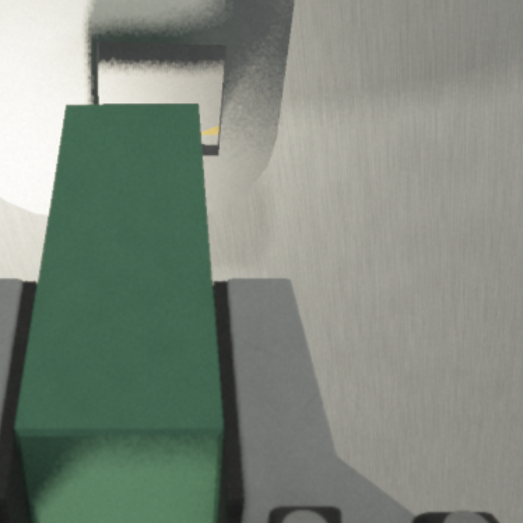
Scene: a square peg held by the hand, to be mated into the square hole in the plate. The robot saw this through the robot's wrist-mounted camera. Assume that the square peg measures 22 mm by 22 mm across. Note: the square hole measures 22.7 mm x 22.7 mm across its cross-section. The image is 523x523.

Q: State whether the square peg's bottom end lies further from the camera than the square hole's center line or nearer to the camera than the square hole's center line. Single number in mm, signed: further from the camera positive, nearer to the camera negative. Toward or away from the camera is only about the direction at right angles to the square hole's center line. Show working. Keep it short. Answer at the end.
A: Tip at (133,158), square hole at (160,101)
Gap along the axis ≈ 12.4 mm
Pushed straight in, it lands at (134,121)
Its miss has a component of 20.6 px further from the camera
Scale that way ≈ 4.81 px/mm
Offset = 20.6 / 4.81 = 4.3 mm
Answer: 4.3
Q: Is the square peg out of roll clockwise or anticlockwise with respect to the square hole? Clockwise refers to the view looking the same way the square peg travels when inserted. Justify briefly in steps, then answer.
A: Across its tip, its midline runs from (73,158) to (193,158)
Matched to the square hole, that would run from (72,156) to (193,159)
So it's rolled about 2° anticlockwise
Answer: anticlockwise
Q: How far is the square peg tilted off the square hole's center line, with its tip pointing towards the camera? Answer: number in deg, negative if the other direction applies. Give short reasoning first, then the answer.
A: Tip at (133,158)
50 mm back along its center line: (126,367)
If it were straight, that would be at (126,367)
The difference has a component of 0.0 px nearer to the camera
At about 5.41 px/mm, that's 0.0 / 5.41 = 0.0 mm
Its tail end leans asin(0.0 / 50) = 0° that way
Answer: 0
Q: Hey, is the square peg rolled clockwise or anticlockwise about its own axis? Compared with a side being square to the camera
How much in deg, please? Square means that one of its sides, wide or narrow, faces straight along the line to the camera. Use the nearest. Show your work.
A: Across its tip, its midline runs from (73,158) to (193,158)
Square to the camera, that would run from (72,156) to (193,160)
So it's rolled about 3° anticlockwise
Answer: 3° anticlockwise
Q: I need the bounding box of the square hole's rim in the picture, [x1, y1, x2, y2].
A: [97, 41, 228, 156]
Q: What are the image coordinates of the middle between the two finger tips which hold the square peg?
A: (126,333)
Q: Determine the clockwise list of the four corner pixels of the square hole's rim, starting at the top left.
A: (97,41), (228,45), (218,156), (98,153)
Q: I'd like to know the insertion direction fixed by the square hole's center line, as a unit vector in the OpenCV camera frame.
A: [0.00, -0.62, 0.78]
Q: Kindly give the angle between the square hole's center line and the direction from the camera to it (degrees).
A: 29
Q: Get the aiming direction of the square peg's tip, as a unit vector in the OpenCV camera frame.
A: [0.00, -0.62, 0.78]
